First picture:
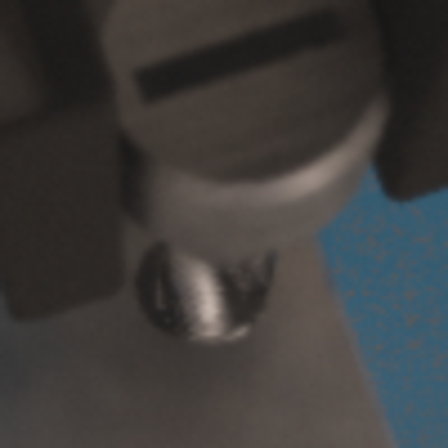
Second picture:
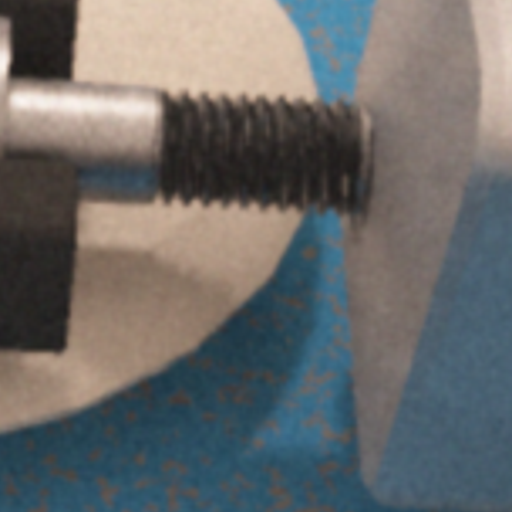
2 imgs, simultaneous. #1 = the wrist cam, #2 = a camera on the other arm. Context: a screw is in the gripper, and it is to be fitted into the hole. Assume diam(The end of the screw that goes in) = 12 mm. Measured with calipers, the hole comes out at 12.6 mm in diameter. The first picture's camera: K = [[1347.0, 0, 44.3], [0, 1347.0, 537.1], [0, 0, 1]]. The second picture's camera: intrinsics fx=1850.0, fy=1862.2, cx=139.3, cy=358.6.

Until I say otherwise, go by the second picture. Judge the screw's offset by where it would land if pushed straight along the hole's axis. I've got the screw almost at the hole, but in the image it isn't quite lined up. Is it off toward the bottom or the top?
top
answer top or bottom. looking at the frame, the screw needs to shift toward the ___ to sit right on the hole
bottom
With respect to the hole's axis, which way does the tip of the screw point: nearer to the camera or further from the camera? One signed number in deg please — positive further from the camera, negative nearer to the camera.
1
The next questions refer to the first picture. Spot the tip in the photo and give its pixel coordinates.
(211, 292)
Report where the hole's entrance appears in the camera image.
(194, 283)
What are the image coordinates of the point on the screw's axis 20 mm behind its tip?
(221, 209)
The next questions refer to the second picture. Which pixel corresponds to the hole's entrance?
(361, 180)
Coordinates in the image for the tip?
(360, 159)
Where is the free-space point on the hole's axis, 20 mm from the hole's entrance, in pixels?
(161, 163)
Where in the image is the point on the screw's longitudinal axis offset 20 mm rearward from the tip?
(159, 146)
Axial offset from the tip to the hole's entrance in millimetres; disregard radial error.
0.3 mm
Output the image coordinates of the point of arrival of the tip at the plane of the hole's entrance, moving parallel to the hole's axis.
(363, 159)
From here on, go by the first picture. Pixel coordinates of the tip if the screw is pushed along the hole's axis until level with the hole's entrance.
(211, 293)
